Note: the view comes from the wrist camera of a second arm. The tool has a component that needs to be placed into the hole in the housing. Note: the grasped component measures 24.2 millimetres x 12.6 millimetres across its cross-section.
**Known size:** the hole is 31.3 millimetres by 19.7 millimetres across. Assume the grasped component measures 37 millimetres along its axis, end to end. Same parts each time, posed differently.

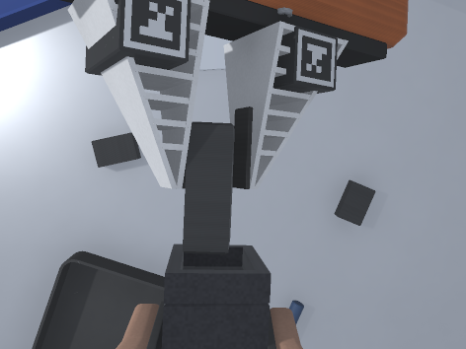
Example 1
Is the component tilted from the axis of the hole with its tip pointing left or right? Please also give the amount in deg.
0°
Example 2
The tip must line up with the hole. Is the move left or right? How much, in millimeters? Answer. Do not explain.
2.3 mm right
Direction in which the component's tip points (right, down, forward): [-0.04, 1.00, 0.00]

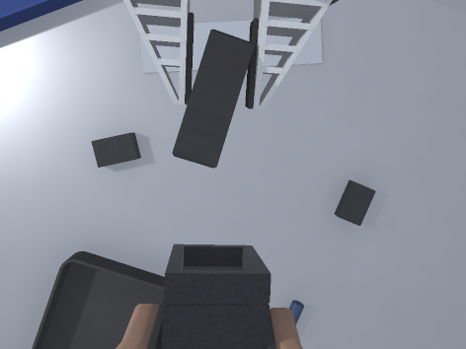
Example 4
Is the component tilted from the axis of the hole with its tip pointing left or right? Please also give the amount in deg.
15° left
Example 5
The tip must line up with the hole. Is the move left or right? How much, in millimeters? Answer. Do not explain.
7.6 mm right
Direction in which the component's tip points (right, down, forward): [-0.29, 0.96, -0.03]
